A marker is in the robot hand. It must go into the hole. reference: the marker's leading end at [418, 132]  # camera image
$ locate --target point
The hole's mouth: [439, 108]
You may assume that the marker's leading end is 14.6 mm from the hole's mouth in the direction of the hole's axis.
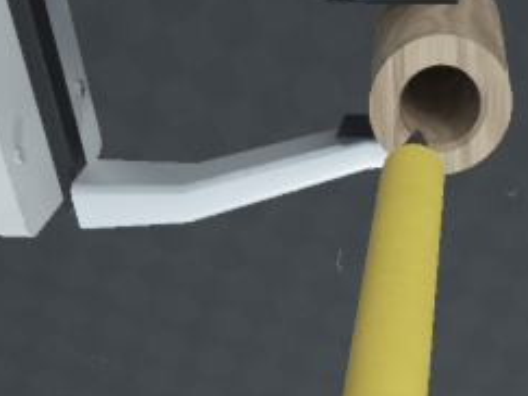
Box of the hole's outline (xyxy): [399, 67, 481, 147]
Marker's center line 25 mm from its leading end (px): [411, 186]
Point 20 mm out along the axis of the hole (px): [440, 146]
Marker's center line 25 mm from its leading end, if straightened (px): [417, 185]
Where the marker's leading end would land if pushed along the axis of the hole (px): [418, 105]
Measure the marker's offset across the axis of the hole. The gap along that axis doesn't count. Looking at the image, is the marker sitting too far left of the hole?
Yes
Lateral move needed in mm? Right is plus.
5 mm
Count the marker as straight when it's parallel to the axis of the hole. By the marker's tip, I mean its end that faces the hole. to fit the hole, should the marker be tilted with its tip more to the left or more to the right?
left
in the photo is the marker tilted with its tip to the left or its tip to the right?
right
